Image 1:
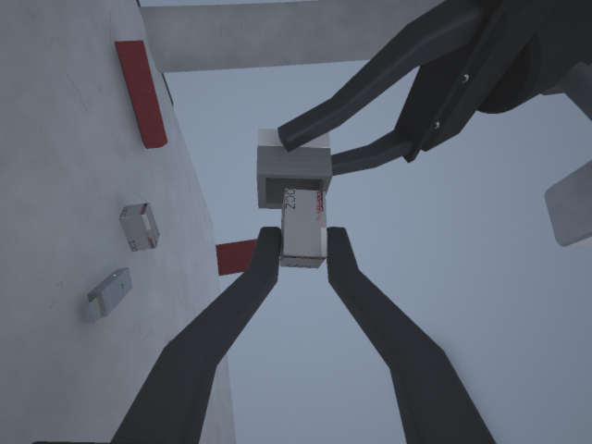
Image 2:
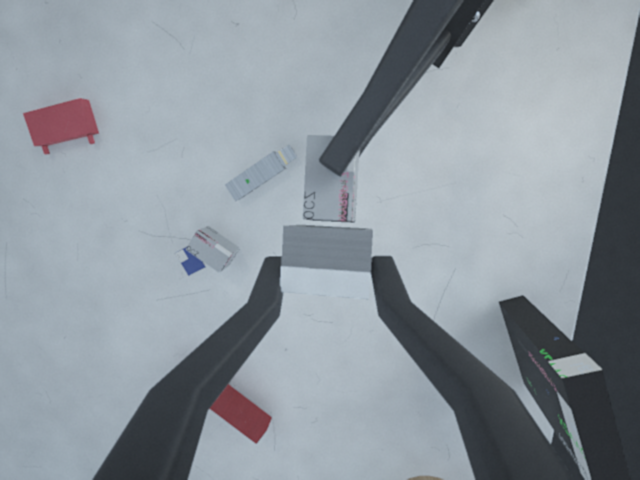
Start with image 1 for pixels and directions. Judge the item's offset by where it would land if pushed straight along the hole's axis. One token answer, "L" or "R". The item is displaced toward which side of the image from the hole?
R
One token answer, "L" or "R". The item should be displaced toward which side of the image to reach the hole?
L
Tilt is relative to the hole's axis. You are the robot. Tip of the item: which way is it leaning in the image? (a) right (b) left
a
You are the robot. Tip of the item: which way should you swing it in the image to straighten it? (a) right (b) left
b
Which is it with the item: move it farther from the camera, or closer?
Move it closer to the camera, 1 mm.
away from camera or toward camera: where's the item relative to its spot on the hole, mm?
away from camera, 1 mm
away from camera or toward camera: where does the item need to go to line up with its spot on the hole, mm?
toward camera, 1 mm
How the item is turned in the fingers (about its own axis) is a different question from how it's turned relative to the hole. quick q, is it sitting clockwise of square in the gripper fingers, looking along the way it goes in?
yes
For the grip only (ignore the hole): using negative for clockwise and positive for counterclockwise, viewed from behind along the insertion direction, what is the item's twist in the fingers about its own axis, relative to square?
-8.7°
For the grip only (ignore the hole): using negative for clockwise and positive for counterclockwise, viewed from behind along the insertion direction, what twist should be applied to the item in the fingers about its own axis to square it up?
8.7°
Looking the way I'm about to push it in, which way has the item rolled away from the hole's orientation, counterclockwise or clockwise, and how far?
Clockwise, 2.8°.
